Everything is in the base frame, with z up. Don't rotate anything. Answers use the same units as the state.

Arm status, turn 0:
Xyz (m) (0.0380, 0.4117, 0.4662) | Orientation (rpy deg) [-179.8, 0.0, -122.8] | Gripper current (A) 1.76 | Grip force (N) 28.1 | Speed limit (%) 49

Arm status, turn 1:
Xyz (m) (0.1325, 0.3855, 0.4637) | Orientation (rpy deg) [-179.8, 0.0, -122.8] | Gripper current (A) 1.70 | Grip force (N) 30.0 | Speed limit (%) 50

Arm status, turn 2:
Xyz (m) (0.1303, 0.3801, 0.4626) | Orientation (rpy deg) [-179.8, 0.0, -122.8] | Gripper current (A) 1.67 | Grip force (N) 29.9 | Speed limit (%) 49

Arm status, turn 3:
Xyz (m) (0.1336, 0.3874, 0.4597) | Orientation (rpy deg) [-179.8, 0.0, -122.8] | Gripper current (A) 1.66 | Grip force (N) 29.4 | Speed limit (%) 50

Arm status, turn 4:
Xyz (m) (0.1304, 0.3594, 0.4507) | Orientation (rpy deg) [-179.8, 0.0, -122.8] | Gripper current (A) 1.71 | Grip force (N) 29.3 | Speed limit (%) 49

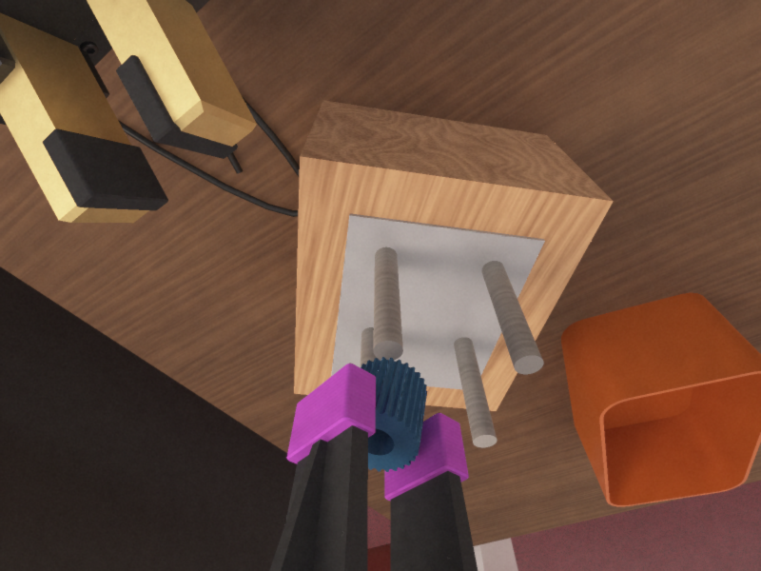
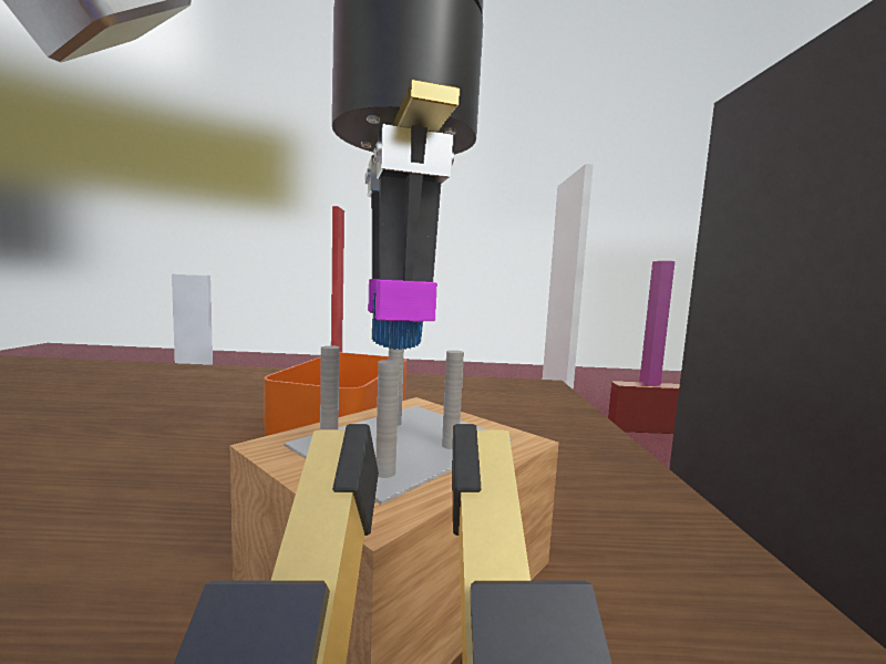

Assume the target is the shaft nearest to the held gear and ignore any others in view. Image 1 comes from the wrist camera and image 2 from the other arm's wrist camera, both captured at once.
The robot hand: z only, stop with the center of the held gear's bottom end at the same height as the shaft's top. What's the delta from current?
(0.0000, 0.0000, -0.0107)
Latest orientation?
[-179.8, 0.0, -122.8]
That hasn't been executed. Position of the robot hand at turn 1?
(0.1325, 0.3855, 0.4637)
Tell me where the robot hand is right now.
(0.1304, 0.3594, 0.4507)
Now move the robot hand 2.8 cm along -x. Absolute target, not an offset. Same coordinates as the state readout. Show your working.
Now at (0.1304, 0.3594, 0.4507)
Move by (-0.0280, 0.0000, 0.0000)
x: 0.1304 - 0.0280 = 0.1024
y: 0.3594 + 0.0000 = 0.3594
z: 0.4507 + 0.0000 = 0.4507
Answer: (0.1024, 0.3594, 0.4507)
